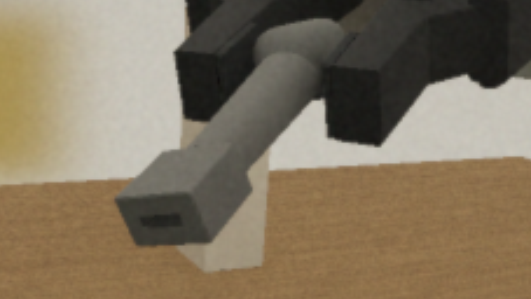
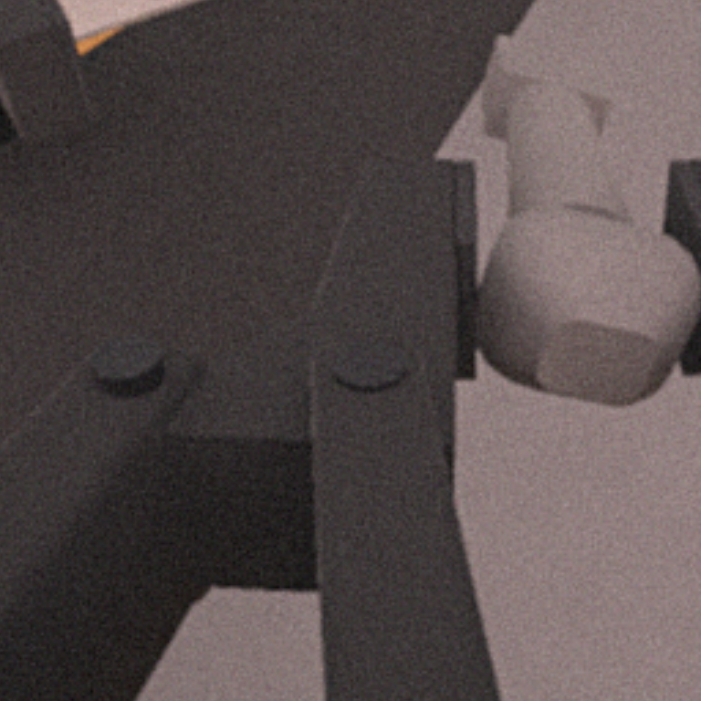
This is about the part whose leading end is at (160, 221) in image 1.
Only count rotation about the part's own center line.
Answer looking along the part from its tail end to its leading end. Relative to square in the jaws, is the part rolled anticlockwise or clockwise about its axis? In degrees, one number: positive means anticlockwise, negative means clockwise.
-16
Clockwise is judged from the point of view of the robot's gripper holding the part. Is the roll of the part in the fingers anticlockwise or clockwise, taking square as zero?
clockwise
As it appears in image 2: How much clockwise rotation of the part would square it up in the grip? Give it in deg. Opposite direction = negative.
-16
